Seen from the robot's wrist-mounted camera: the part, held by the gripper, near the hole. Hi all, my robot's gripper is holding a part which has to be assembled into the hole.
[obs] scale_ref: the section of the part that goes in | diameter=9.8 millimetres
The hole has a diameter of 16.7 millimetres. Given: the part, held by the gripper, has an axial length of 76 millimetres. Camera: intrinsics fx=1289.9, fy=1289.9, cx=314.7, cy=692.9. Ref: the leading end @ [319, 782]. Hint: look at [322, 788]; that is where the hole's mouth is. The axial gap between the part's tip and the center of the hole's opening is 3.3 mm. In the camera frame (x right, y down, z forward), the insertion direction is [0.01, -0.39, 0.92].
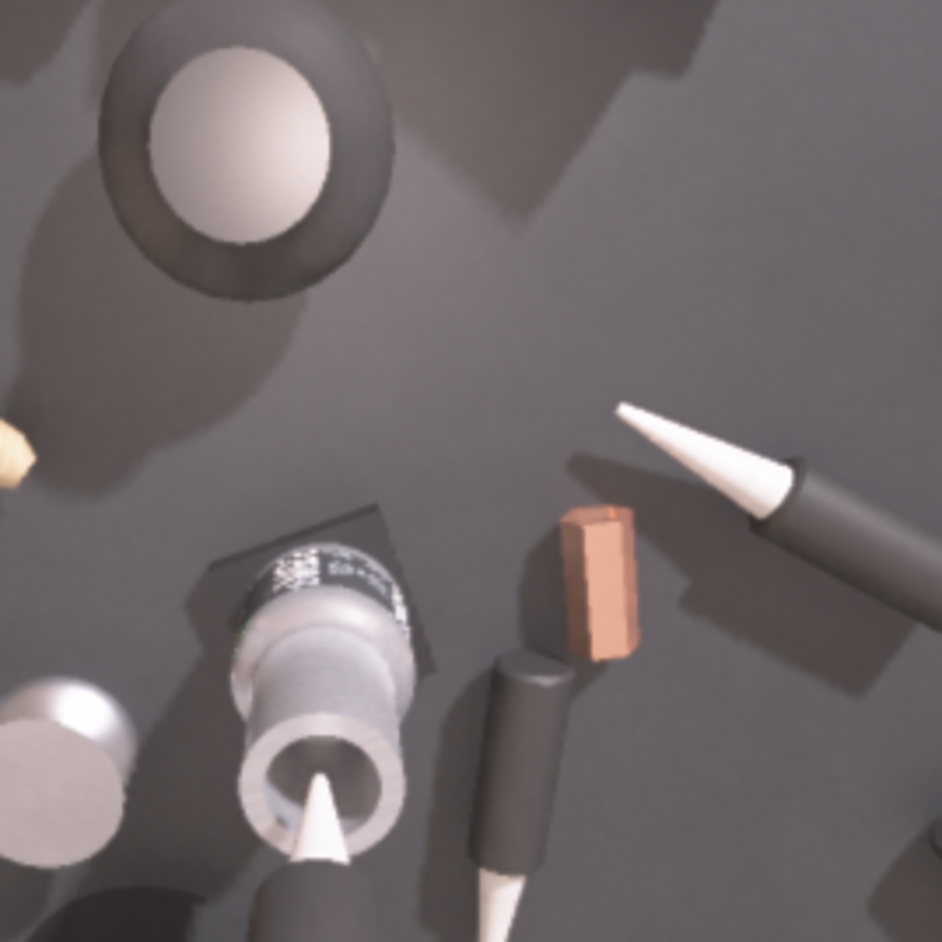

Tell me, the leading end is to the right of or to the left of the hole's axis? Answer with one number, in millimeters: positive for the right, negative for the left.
0

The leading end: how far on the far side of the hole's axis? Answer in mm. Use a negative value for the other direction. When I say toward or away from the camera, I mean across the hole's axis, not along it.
-3

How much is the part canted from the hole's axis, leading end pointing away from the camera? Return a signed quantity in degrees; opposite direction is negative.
0.0
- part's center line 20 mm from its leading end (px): [318, 855]
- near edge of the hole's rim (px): [322, 734]
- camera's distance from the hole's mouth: 18.2 cm
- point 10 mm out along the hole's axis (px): [321, 822]
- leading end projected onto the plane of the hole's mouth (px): [319, 771]
